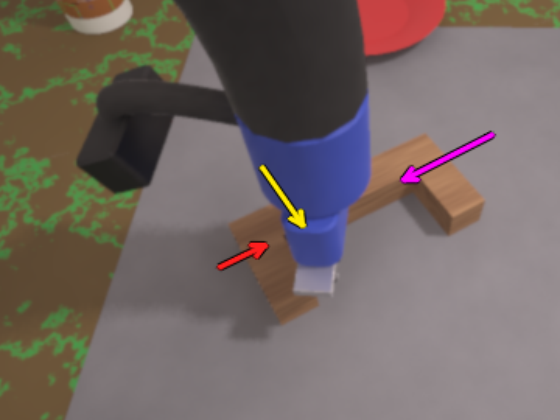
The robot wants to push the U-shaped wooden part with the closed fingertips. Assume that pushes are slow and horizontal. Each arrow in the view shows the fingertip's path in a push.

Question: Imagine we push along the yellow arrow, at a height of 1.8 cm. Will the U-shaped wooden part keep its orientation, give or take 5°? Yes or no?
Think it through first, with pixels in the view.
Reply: The push goes from [262, 167] to [302, 225].
In the view, it goes mostly down.
The center of mass is at [352, 212]. Projected to the push's height, it's at [351, 207].
The push's line passes left of the center of mass.
Pushing down, left of the center of mass, turns it counterclockwise.
Answer: No
